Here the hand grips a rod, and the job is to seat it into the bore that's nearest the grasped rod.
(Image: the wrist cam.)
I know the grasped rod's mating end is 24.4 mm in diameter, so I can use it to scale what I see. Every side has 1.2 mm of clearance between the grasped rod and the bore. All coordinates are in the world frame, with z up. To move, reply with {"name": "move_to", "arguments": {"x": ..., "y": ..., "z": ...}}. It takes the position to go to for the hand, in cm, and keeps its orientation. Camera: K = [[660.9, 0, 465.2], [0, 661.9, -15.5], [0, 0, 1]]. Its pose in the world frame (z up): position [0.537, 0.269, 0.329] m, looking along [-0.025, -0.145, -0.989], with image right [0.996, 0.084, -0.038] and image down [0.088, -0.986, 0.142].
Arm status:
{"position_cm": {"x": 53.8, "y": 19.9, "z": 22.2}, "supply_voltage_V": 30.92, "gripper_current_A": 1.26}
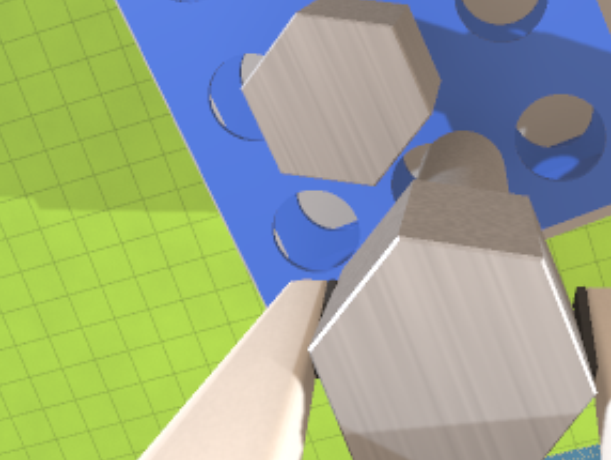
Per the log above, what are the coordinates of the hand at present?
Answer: {"x": 53.8, "y": 19.9, "z": 22.2}
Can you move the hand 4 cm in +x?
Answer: {"name": "move_to", "arguments": {"x": 57.8, "y": 19.9, "z": 22.2}}
